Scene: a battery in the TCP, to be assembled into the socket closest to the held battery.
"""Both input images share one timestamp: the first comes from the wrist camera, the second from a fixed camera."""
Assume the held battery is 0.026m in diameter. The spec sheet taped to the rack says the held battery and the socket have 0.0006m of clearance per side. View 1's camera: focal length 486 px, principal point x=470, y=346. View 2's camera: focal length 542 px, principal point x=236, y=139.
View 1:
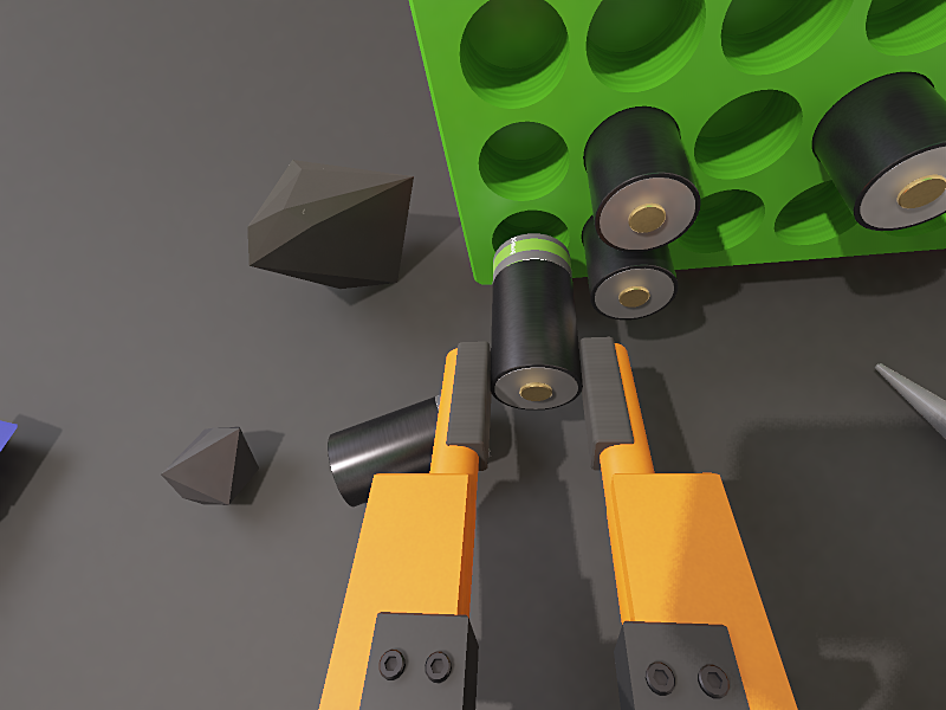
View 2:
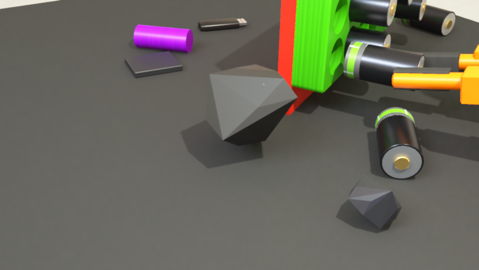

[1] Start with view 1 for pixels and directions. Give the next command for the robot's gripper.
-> It's lined up and straight, so guide it straight in.
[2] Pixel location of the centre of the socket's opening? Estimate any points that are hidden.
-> x=530, y=240
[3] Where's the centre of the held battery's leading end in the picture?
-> x=531, y=261
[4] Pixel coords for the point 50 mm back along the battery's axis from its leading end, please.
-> x=535, y=390
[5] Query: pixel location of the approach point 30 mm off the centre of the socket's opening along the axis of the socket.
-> x=532, y=307
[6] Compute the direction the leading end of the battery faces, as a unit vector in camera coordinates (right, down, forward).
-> [0.05, -0.82, 0.57]
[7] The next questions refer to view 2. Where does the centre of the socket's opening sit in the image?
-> x=336, y=56
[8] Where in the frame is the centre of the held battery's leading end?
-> x=349, y=59
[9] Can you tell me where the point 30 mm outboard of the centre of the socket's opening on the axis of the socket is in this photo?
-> x=376, y=64
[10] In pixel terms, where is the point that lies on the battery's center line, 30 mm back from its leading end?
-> x=390, y=67
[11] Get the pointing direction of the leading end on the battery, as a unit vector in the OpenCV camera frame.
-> [-0.87, -0.25, 0.42]
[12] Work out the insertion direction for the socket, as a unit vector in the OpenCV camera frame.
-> [-0.87, -0.25, 0.42]
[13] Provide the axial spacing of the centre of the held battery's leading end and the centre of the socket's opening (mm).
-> 10.0 mm
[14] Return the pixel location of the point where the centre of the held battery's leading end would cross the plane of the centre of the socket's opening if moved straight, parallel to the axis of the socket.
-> x=336, y=56
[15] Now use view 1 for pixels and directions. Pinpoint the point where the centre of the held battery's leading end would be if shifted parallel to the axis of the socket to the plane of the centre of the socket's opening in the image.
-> x=530, y=241
